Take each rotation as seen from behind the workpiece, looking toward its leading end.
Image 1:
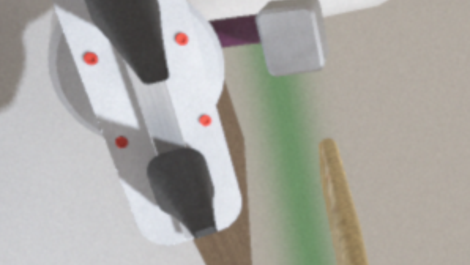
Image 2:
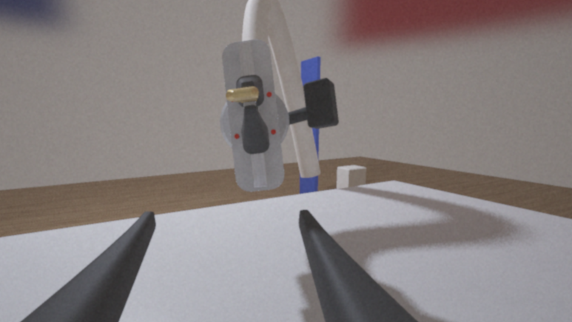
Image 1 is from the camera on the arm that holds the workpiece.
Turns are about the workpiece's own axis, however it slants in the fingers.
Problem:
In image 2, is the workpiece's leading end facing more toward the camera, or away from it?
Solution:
toward
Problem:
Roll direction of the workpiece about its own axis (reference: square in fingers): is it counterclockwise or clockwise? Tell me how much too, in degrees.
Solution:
0 degrees
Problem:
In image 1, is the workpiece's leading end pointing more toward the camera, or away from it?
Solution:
away
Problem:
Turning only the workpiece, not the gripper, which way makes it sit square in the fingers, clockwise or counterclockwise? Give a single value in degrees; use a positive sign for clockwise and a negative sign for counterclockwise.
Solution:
0
